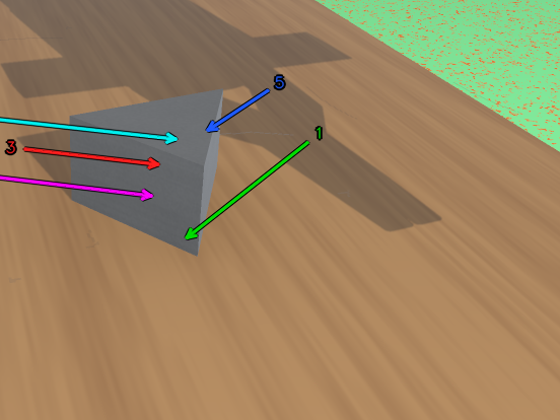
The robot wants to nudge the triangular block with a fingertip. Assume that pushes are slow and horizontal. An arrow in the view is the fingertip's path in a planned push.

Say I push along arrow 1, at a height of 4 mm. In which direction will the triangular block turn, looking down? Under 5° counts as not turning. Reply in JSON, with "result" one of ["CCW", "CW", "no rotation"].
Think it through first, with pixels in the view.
The push goes from (307, 142) to (187, 237).
In the view, it goes mostly left.
The center of mass is at (164, 164). Projected to the push's height, it's at (163, 189).
The push's line passes below the center of mass.
Pushing left, below the center of mass, turns it clockwise.
Answer: {"result": "CW"}
